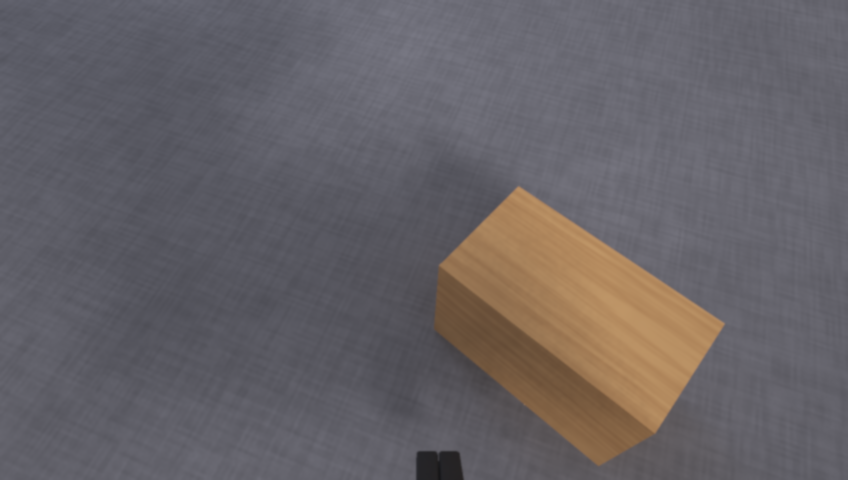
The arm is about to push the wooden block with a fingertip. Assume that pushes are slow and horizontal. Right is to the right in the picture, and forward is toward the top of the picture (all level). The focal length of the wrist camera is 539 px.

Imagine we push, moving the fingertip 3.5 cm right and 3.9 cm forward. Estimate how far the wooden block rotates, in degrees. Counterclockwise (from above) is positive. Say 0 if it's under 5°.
0

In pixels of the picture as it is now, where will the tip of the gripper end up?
(554, 331)

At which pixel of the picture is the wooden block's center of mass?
(558, 326)

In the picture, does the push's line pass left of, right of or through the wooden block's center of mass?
Through it

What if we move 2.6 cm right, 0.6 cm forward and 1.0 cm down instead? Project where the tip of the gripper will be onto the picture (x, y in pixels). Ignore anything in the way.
(530, 457)

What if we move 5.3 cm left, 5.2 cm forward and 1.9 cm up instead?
(247, 261)

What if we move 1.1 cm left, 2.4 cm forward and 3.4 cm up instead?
(393, 337)
